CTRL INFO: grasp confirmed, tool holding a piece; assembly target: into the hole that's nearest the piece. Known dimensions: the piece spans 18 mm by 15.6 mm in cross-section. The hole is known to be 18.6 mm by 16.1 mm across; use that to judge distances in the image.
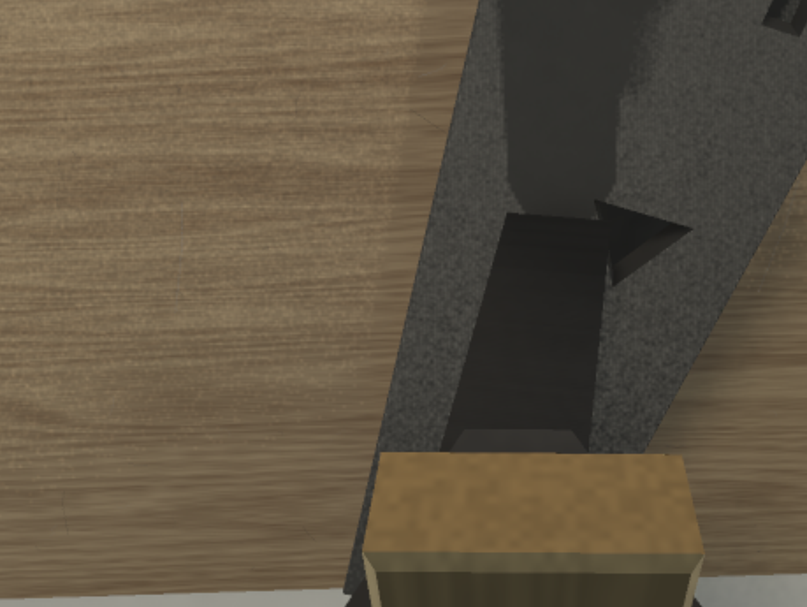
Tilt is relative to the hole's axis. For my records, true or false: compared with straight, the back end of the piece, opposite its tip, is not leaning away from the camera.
False
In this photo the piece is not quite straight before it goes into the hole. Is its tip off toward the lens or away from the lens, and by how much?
Toward the lens, 4°
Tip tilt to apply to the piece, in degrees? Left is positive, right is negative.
+4°
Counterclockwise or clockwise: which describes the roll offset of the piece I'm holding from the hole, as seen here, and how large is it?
Counterclockwise, 15°.
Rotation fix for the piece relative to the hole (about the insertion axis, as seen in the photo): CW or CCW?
CW
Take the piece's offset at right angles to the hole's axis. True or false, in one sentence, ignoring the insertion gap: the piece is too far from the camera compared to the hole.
False, it is not too far from the camera.
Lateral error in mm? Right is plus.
-13.3 mm
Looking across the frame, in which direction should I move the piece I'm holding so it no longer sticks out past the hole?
To the right.
